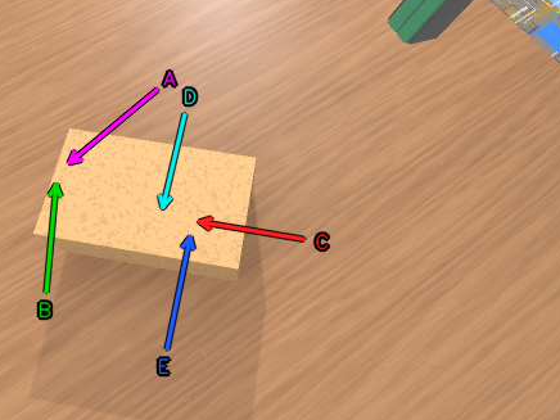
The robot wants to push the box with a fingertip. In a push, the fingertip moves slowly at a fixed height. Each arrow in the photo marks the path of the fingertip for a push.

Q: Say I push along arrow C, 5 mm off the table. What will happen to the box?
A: It slides along with almost no turn.
